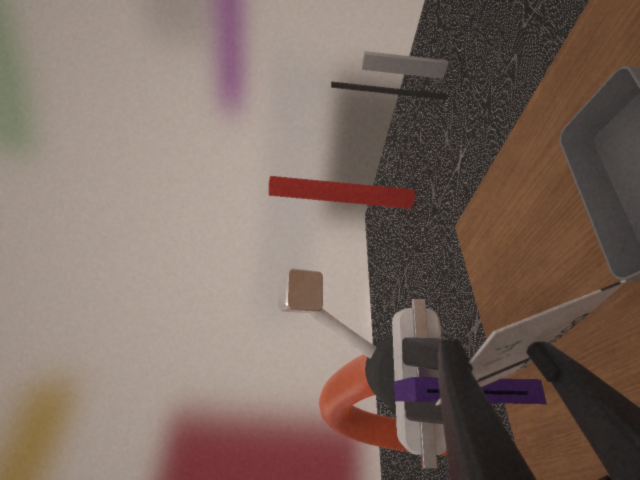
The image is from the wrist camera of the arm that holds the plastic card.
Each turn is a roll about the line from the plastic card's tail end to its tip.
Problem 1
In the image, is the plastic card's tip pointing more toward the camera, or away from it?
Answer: away
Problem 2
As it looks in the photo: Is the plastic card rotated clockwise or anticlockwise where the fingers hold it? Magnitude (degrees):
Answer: 20 degrees anticlockwise
